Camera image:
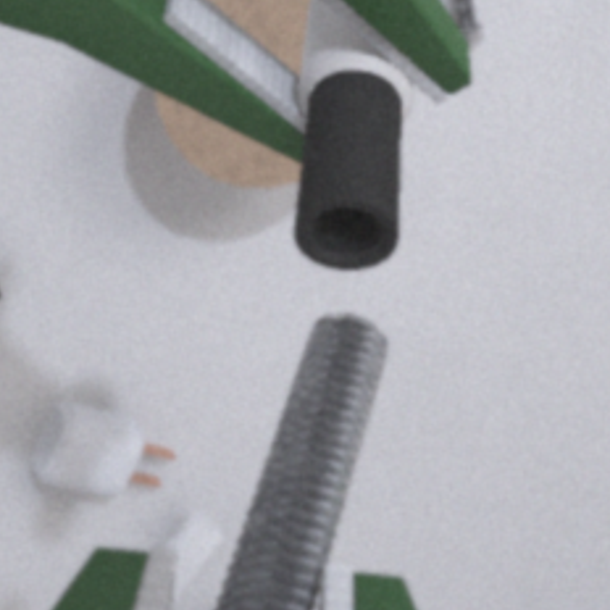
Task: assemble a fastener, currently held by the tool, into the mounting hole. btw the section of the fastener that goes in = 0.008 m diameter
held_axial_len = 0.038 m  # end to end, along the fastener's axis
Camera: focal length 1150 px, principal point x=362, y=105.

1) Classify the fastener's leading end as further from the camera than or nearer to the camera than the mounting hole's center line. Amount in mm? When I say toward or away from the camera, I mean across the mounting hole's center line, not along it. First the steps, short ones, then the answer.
Tip at x=350, y=336, mounting hole at x=346, y=237
Gap along the axis ≈ 24.4 mm
Pushed straight in, it lands at x=361, y=159
Its miss has a component of 78.0 px nearer to the camera
Scale that way ≈ 5.81 px/mm
Offset = 78.0 / 5.81 = 13.4 mm
So: Nearer, 13.4 mm
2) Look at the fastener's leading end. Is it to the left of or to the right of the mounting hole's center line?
Right
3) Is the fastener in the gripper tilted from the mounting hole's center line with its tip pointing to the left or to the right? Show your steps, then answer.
Tip at x=350, y=336
20 mm back along its center line: x=292, y=522
If it were straight, that would be at x=338, y=530
The difference has a component of 46.9 px to the left
At about 11.76 px/mm, that's 46.9 / 11.76 = 4.0 mm
Its rear end leans asin(4.0 / 20) = 12° that way, so its tip points to the right
So: Right
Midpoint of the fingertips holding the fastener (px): x=247, y=594
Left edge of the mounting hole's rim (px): x=310, y=234
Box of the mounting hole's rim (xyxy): [310, 213, 381, 259]
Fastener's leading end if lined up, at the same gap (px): x=333, y=412
